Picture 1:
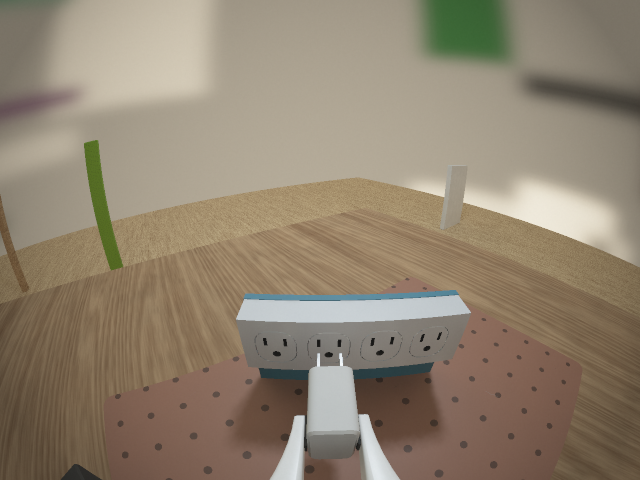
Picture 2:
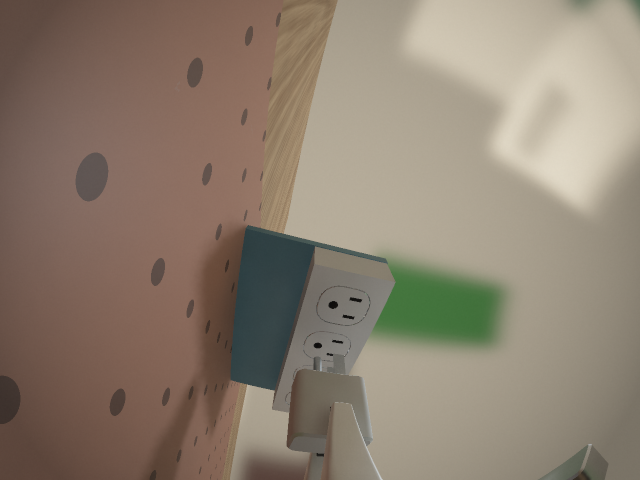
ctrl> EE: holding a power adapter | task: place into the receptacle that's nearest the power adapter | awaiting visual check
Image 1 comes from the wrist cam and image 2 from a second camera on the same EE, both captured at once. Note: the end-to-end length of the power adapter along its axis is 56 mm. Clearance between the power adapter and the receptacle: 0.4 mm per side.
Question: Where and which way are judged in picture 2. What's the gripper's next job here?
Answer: It's lined up and straight, so slide it straight in.
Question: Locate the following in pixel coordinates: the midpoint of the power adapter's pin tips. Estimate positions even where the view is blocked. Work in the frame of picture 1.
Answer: (329, 362)
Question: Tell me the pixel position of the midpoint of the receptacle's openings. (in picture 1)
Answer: (328, 348)
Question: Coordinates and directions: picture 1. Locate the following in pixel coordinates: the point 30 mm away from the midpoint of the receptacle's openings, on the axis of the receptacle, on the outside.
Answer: (330, 387)
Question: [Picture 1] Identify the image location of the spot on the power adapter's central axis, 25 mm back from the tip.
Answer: (330, 396)
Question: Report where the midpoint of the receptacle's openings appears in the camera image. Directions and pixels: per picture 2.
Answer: (326, 347)
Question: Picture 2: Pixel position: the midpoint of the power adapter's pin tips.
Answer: (326, 360)
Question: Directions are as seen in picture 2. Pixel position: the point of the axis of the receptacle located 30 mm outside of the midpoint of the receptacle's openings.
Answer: (327, 385)
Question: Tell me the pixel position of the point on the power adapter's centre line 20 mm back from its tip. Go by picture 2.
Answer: (327, 386)
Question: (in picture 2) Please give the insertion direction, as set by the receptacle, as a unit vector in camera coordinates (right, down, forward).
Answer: [0.00, -0.39, 0.92]
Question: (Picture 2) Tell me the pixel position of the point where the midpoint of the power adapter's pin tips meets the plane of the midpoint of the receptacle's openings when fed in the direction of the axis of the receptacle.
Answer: (326, 347)
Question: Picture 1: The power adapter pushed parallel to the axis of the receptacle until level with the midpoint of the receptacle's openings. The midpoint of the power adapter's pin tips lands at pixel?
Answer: (328, 349)
